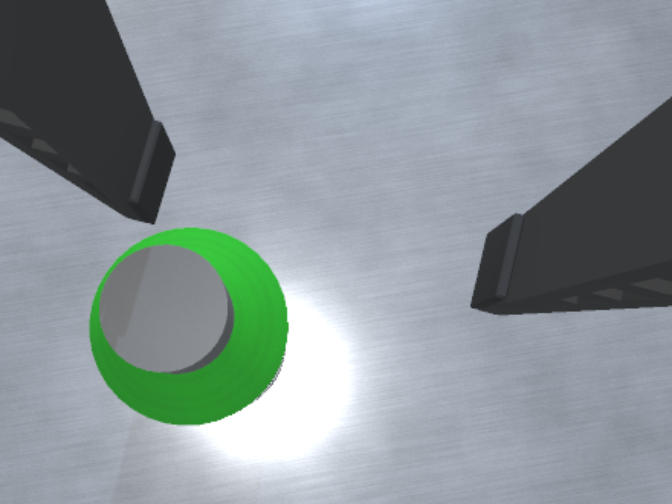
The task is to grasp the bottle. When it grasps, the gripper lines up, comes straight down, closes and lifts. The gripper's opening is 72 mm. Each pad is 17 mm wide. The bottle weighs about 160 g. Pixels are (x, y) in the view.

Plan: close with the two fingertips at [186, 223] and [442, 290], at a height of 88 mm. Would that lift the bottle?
No.
